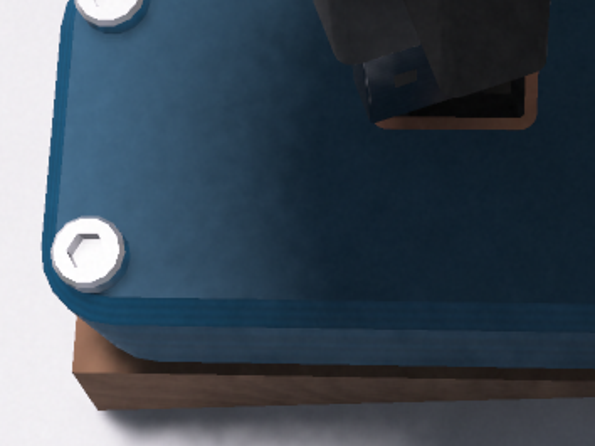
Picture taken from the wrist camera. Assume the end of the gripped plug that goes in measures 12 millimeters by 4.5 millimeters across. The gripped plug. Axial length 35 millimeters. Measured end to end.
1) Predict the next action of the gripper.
Tilt the gripped plug's tail end 7 degrees left and 6 degrees to the near side, pivoting on its tip. Turn it 23 degrees clockwise, as seen from its tail end. Shift the gripped plug 2 mm right. Then guide it straight in.
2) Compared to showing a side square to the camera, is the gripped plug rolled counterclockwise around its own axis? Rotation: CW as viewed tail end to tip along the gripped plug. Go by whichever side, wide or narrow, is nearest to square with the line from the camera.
Yes
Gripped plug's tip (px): (429, 82)
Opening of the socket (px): (454, 91)
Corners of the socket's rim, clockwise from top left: (385, 65), (525, 66), (524, 118), (383, 117)
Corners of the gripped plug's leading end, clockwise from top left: (353, 81), (485, 39), (504, 82), (371, 125)
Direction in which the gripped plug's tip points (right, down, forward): [-0.03, 0.31, 0.95]
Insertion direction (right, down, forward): [0.06, 0.18, 0.98]
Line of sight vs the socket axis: 24 degrees
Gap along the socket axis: 2 mm
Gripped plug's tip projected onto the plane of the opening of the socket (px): (432, 93)
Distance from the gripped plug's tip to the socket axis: 2 mm
